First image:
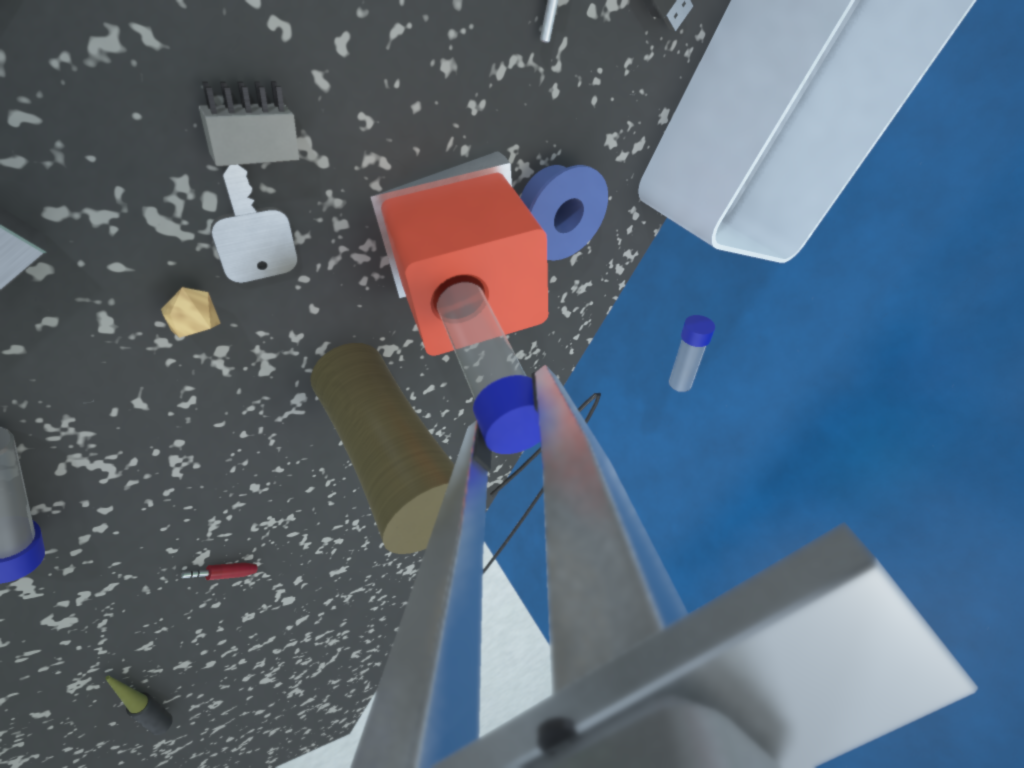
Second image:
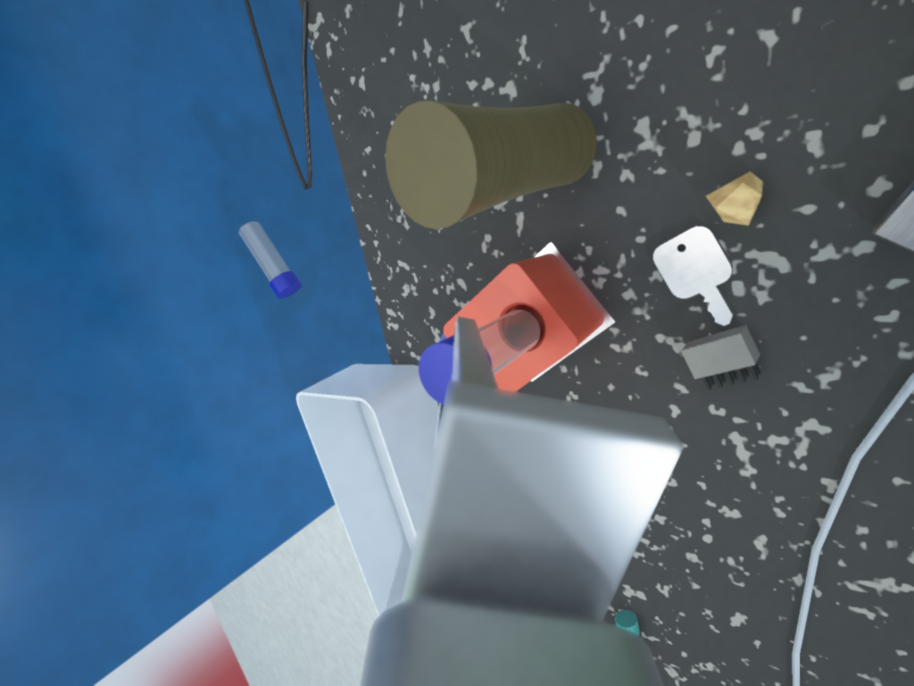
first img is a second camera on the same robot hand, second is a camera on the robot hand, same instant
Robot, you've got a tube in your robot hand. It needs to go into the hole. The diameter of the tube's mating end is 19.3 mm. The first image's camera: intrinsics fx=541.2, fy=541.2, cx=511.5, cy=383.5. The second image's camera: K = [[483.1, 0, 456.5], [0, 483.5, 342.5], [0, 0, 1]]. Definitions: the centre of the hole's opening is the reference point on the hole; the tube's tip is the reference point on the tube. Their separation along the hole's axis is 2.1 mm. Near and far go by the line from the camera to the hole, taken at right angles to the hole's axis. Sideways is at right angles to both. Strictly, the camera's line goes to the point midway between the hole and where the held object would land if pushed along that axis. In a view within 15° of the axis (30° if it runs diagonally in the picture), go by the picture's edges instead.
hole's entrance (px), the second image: (521, 327)
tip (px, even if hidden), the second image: (521, 329)
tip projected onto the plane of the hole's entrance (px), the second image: (523, 328)
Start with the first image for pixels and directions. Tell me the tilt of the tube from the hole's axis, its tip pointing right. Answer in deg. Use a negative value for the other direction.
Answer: 0
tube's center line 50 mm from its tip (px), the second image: (470, 360)
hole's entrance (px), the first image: (460, 299)
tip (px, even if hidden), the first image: (460, 301)
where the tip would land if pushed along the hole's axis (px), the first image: (458, 298)
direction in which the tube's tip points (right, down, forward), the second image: [0.50, -0.26, 0.83]
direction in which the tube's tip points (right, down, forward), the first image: [-0.34, -0.70, 0.63]
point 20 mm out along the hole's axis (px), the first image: (475, 331)
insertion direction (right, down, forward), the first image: [-0.34, -0.70, 0.63]
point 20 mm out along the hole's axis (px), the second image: (503, 338)
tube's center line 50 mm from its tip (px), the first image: (501, 390)
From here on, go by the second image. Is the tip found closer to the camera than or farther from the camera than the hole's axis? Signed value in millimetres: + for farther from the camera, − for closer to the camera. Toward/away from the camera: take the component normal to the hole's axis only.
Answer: -0.5
